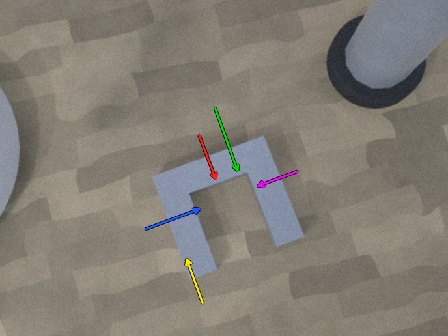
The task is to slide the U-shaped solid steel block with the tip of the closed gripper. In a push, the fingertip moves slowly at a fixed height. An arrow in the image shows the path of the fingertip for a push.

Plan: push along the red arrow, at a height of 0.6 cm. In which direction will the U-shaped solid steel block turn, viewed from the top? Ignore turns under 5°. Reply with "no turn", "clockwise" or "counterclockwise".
no turn
